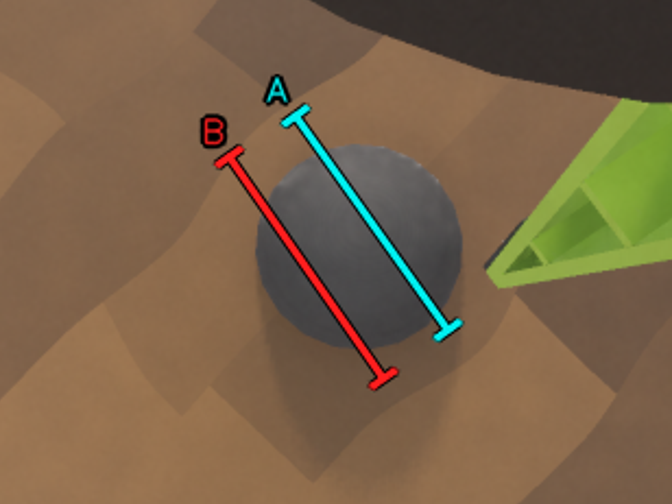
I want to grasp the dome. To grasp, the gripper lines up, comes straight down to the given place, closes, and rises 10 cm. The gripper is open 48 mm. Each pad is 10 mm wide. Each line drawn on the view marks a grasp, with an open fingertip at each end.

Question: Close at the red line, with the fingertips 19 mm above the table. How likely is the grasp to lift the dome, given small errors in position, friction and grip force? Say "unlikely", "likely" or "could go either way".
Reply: unlikely
